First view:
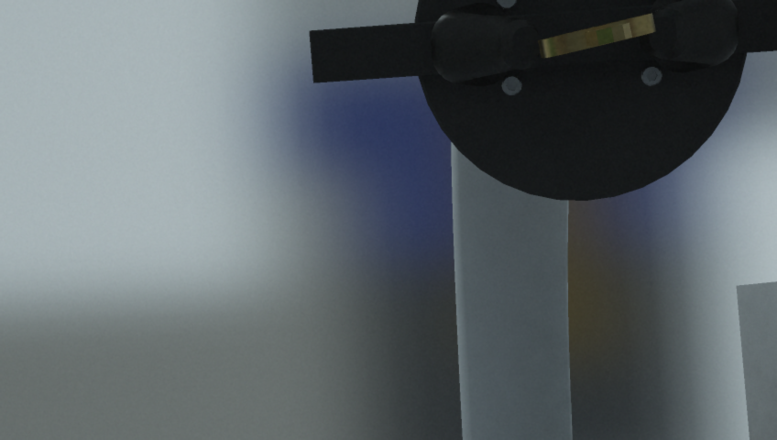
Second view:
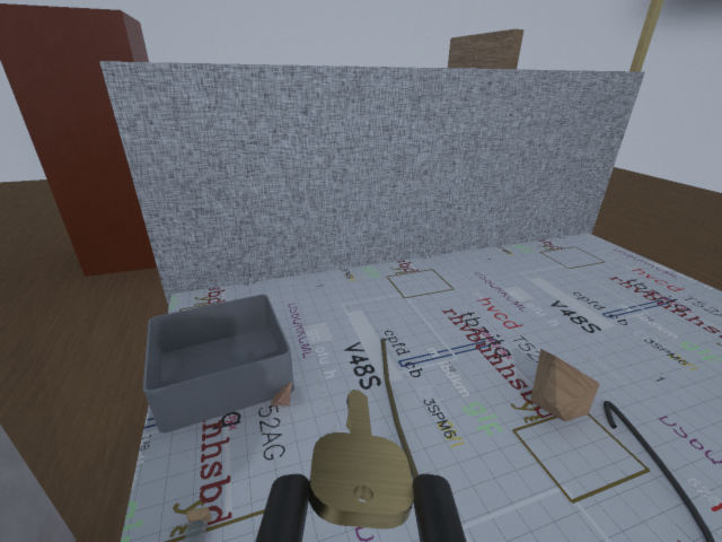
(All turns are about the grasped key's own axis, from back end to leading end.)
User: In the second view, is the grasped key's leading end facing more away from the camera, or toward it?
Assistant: Away

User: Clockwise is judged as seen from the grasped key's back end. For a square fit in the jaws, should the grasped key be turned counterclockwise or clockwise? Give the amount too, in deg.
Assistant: Counterclockwise, 9.5 degrees
